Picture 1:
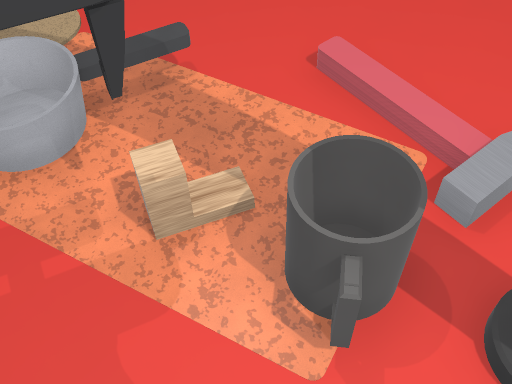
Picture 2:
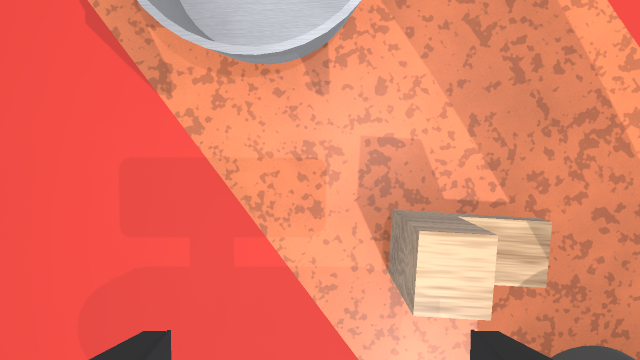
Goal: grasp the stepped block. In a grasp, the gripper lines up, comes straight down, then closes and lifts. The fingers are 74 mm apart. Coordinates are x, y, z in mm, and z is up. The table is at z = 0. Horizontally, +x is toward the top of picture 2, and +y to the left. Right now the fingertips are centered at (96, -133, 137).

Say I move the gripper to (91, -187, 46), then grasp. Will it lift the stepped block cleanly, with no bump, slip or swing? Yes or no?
Yes
